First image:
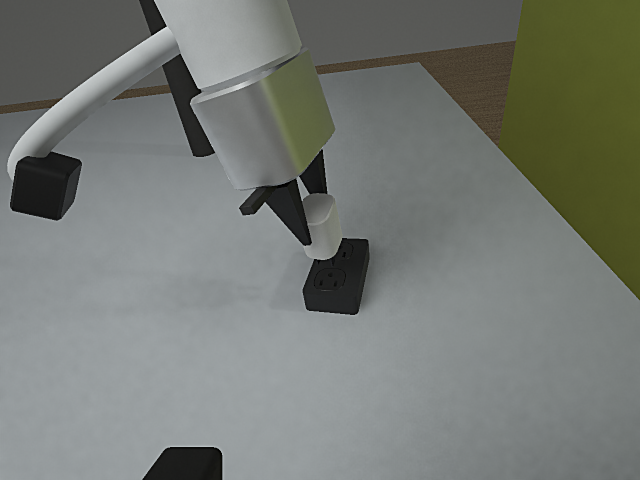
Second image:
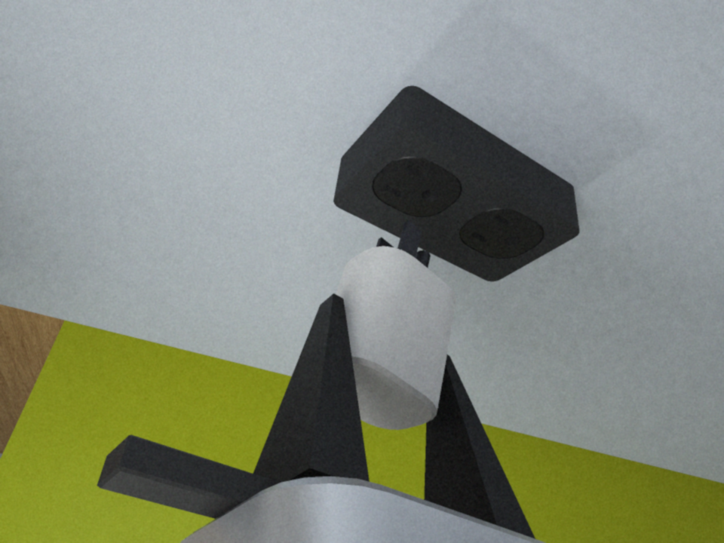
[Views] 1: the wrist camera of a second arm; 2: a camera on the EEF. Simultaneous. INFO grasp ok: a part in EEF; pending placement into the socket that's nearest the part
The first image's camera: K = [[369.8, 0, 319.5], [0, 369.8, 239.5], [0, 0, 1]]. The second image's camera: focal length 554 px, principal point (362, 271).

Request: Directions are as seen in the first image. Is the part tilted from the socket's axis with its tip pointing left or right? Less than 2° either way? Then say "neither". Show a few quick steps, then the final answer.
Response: Tip at (327, 258)
50 mm back along its center line: (316, 214)
If it were straight, that would be at (320, 207)
The difference has a component of 5.2 px left
At about 1.32 px/mm, that's 5.2 / 1.32 = 3.9 mm
Its tail end leans asin(3.9 / 50) = 4° that way, so its tip points right
Answer: right
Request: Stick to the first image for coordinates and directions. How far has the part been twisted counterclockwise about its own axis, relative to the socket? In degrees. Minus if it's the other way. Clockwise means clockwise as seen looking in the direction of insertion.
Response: -7
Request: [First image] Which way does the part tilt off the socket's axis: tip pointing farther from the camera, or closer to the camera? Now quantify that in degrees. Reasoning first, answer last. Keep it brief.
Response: If it were straight, the part would be seen about 51° from end-on
It's seen about 42° from end-on
Its tail end leans 51 - 42 = 9° closer to the camera, so its tip points farther from the camera
Answer: farther, 9°
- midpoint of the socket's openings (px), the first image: (329, 279)
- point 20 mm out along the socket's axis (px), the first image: (327, 261)
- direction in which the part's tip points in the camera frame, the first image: [0.19, 0.69, 0.70]
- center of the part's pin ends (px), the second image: (411, 243)
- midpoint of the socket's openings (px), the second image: (416, 188)
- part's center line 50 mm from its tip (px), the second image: (376, 374)
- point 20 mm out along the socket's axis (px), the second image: (413, 234)
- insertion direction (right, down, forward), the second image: [0.11, -0.83, 0.55]
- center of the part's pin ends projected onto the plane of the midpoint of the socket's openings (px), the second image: (415, 190)
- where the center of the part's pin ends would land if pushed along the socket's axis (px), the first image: (330, 279)
